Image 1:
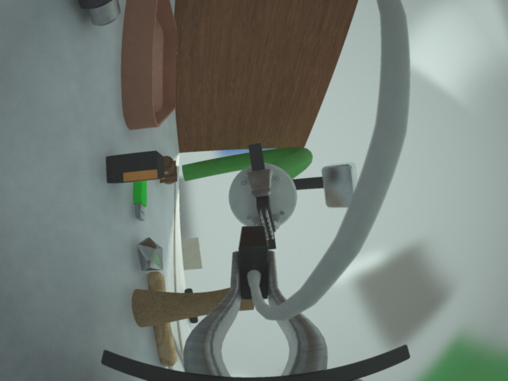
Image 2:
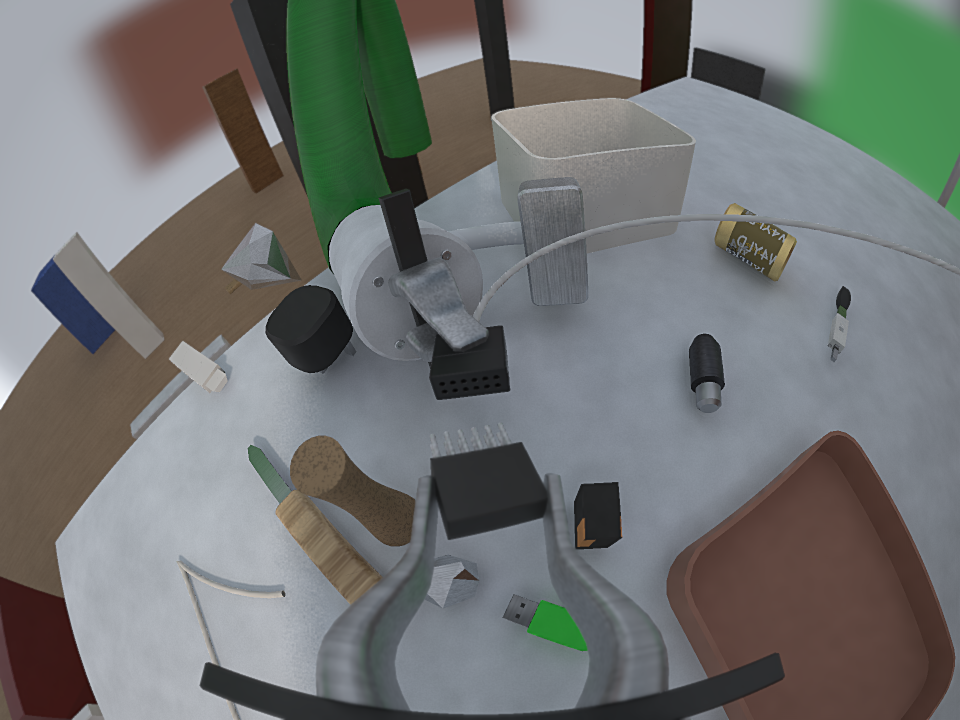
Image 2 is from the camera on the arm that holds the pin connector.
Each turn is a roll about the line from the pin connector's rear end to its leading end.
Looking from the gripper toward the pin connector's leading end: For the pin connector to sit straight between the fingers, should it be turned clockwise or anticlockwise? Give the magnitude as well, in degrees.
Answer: Anticlockwise, 5.1°
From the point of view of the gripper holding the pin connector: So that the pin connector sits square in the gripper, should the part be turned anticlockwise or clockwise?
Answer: Anticlockwise
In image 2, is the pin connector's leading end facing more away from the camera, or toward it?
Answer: Away
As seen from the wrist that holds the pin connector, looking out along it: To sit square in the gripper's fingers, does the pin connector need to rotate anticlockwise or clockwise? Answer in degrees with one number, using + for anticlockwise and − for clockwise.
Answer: 5.1
